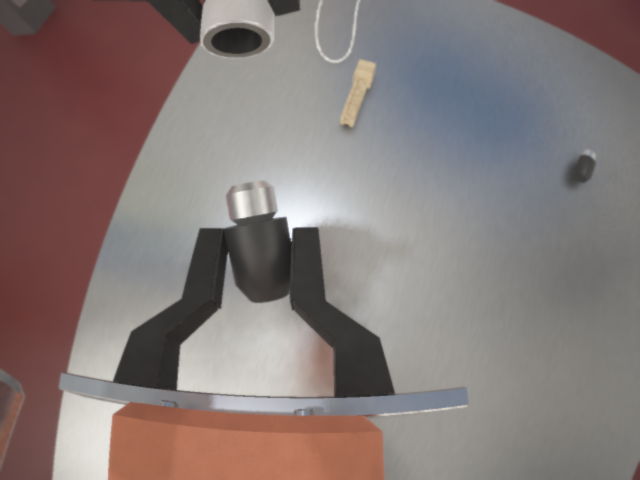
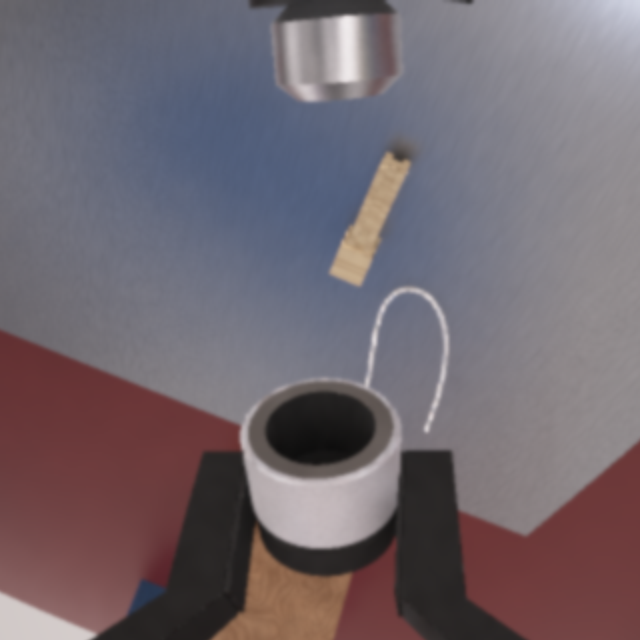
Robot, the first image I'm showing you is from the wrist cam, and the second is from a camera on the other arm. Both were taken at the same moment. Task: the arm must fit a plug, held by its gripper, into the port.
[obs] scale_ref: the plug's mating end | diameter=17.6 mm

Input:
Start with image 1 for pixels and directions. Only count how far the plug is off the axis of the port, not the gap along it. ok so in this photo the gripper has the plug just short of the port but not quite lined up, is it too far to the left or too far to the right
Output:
too far to the right
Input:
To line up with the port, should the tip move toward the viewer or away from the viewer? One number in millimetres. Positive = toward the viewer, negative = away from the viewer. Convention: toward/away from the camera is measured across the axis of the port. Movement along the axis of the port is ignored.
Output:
+15
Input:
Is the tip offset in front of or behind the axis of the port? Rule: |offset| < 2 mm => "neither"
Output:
behind
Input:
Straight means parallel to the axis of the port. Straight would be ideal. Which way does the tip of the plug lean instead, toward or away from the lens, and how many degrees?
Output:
Toward the lens, 6°
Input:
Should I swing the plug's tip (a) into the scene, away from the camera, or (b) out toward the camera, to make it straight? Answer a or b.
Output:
a
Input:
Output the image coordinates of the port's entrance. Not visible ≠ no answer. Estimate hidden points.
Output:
[236, 41]
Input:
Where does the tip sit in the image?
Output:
[248, 183]
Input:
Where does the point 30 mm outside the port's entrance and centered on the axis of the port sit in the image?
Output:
[234, 119]
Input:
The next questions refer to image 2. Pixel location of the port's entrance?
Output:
[320, 426]
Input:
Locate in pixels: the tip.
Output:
[340, 95]
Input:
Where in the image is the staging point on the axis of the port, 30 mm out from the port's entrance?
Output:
[309, 261]
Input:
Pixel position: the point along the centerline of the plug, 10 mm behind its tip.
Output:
[336, 27]
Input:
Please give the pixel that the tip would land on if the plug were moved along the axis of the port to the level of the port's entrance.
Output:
[345, 369]
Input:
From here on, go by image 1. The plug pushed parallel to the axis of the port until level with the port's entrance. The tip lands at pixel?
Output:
[247, 61]
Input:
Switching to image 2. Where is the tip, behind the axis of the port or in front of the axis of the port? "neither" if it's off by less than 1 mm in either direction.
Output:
behind
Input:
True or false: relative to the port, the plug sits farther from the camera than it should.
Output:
True
